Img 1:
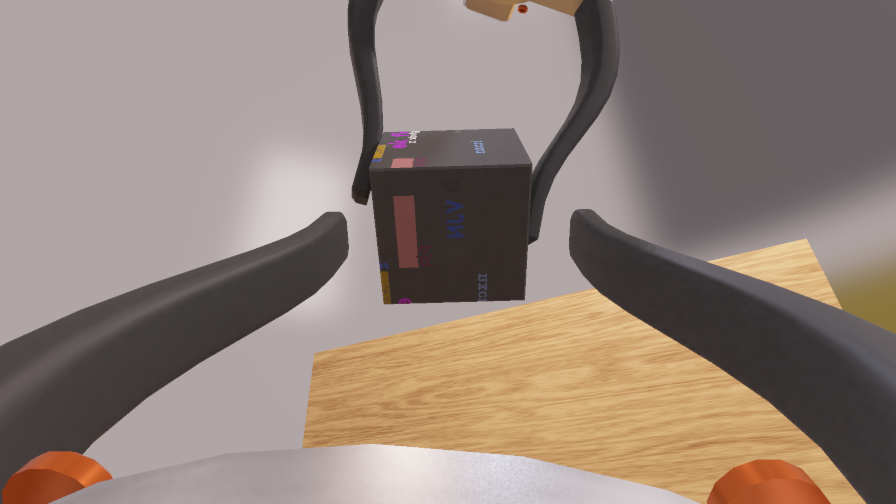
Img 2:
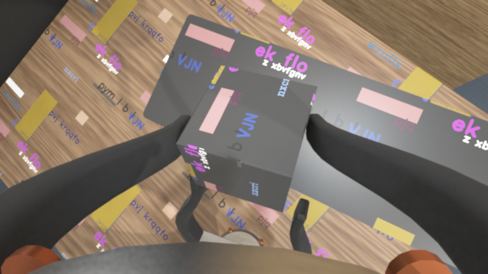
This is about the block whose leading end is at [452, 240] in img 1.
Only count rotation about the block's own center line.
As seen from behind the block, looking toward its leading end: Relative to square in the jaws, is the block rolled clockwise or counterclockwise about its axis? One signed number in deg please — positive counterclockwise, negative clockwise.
-18.4
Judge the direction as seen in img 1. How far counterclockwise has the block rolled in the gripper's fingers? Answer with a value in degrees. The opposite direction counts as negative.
18.4
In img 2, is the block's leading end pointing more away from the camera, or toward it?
Away
